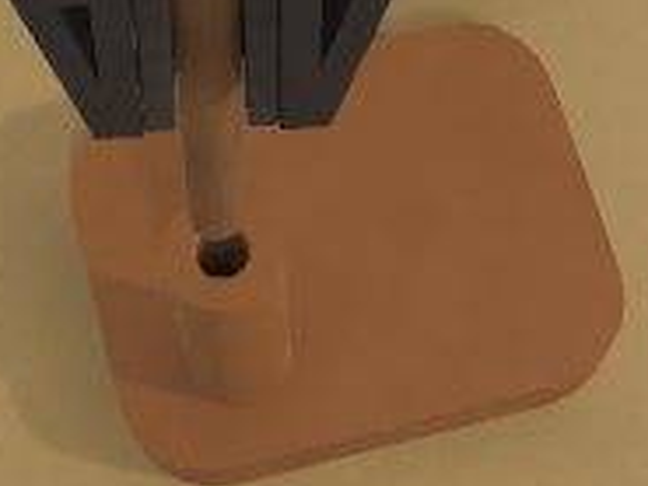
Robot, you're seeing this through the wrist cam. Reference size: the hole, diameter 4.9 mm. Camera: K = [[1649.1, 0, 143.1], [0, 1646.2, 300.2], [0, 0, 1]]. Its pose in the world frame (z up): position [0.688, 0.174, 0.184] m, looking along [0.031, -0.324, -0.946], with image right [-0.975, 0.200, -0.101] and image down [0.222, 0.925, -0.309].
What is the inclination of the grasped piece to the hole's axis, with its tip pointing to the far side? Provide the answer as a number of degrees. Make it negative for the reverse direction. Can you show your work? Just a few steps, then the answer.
If it were straight, the grasped piece would be seen about 21° from end-on
It's seen about 21° from end-on
Its top leans 21 - 21 = 0°
Final answer: 0
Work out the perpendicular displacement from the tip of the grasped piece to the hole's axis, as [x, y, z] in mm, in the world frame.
[0.1, 0.6, 0.0]
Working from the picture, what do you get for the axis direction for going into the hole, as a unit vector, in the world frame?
[0.00, 0.00, -1.00]
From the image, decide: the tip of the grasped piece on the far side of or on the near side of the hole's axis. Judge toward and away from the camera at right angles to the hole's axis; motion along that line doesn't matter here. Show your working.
Tip at (216, 215), hole at (221, 252)
Gap along the axis ≈ 7.6 mm
Pushed straight in, it lands at (221, 245)
Its miss has a component of 6.7 px to the far side
Scale that way ≈ 10.4 px/mm
Offset = 6.7 / 10.4 = 0.6 mm
Final answer: Far side
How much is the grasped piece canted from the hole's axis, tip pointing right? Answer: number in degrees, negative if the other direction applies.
-2
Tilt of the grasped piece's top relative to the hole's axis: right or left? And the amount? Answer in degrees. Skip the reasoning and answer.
Right, 2 deg
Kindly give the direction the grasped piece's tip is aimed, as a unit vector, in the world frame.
[0.04, -0.01, -1.00]
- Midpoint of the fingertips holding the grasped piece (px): (208, 65)
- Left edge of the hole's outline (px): (195, 256)
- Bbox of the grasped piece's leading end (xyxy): [189, 190, 243, 240]
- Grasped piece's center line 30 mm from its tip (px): (208, 59)
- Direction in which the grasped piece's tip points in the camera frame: [0.06, 0.31, 0.95]
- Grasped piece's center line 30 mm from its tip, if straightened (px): (190, 58)
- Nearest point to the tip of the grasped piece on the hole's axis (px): (216, 222)
